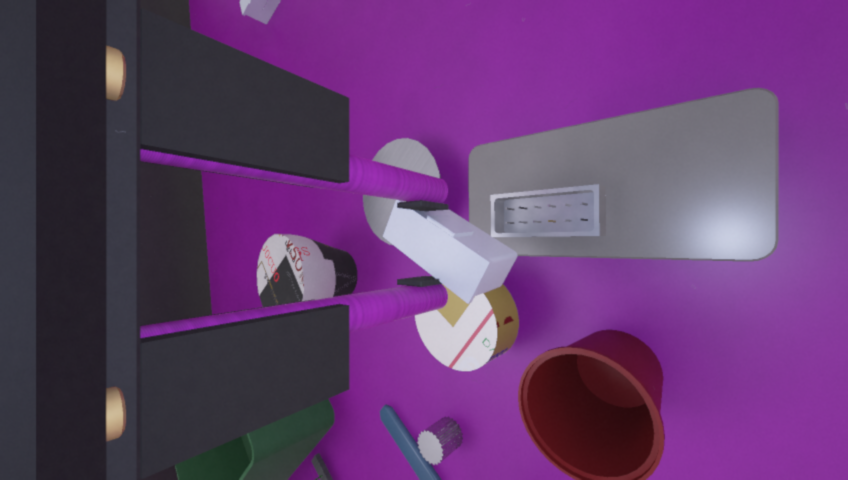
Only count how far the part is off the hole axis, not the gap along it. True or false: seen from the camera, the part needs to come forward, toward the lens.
True
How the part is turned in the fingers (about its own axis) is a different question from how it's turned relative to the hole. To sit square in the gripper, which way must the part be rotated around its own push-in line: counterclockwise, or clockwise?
It must be rotated counterclockwise, by 31 degrees.
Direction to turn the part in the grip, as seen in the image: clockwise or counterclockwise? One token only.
counterclockwise
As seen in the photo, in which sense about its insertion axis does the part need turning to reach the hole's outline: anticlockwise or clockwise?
anticlockwise
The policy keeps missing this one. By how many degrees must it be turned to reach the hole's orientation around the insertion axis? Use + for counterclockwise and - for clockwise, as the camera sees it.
31°
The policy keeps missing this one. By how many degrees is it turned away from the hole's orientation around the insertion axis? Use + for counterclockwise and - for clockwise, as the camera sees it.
-31°
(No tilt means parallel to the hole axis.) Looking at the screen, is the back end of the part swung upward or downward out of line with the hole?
downward
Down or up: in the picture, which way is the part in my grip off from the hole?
down
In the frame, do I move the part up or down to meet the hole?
up
